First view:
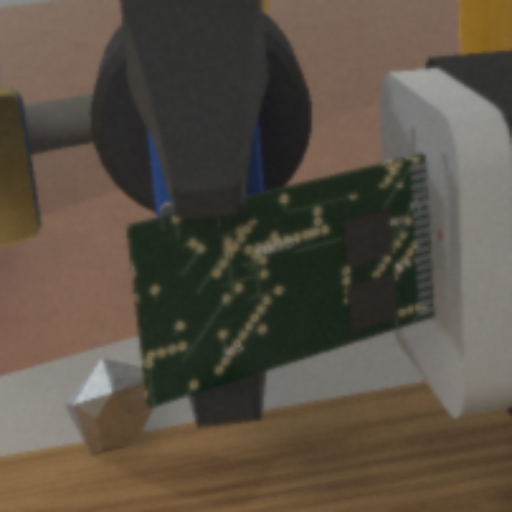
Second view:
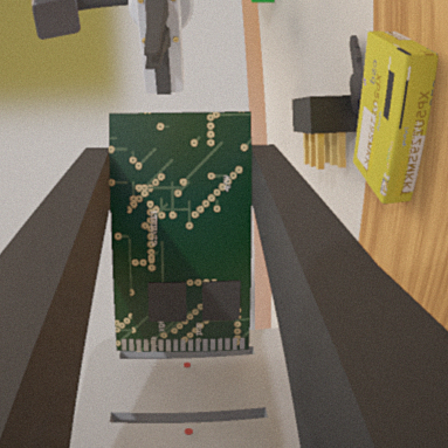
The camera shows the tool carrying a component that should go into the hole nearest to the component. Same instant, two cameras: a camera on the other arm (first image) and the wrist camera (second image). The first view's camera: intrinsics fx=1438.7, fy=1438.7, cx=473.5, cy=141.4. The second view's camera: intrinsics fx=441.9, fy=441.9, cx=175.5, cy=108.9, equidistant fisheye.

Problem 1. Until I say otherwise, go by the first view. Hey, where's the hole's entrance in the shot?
(447, 242)
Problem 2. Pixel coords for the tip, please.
(428, 236)
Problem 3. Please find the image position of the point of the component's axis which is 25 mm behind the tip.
(326, 265)
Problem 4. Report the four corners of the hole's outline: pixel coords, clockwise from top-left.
(442, 152), (447, 156), (452, 329), (447, 323)
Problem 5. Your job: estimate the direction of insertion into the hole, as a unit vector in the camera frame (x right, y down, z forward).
[0.95, -0.11, 0.31]
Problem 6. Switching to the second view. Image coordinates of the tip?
(182, 351)
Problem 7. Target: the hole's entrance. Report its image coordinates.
(186, 354)
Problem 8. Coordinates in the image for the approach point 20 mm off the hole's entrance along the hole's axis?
(184, 301)
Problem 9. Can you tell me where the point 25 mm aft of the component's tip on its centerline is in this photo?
(181, 267)
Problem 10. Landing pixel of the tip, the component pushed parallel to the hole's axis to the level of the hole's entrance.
(183, 359)
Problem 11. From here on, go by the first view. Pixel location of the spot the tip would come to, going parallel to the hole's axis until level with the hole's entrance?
(444, 234)
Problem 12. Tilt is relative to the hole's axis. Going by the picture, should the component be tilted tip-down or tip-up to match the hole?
tip-down
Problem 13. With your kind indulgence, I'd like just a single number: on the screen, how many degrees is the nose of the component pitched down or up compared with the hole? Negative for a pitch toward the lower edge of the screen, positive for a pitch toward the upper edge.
+7°
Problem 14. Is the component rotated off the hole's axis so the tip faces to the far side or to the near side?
Far side
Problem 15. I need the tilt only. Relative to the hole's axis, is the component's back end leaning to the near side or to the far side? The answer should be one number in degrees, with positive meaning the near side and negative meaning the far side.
16
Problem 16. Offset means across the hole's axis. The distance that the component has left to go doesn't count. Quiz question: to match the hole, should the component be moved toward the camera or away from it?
Toward it
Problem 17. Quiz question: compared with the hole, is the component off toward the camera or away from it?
Away from it
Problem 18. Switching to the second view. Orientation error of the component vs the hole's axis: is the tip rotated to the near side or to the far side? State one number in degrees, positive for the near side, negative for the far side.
17
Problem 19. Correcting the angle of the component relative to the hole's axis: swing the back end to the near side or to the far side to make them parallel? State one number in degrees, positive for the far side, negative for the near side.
-17
